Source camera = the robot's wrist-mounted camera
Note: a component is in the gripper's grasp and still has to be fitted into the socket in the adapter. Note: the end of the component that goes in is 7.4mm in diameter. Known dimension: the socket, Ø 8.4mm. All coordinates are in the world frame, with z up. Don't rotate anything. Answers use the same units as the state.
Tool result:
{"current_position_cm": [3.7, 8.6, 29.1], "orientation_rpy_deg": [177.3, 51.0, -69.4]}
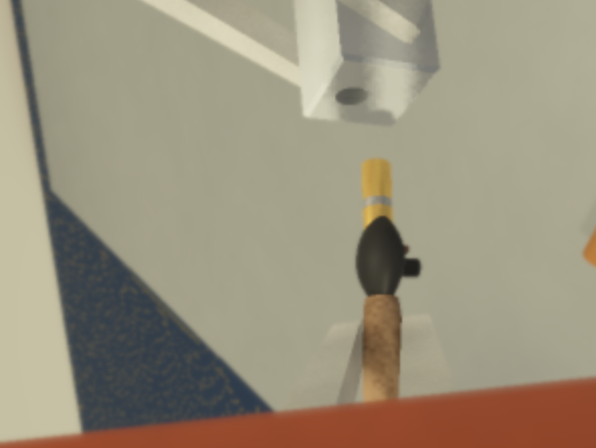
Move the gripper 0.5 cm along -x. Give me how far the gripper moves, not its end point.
[-0.5, 0.0, 0.0]
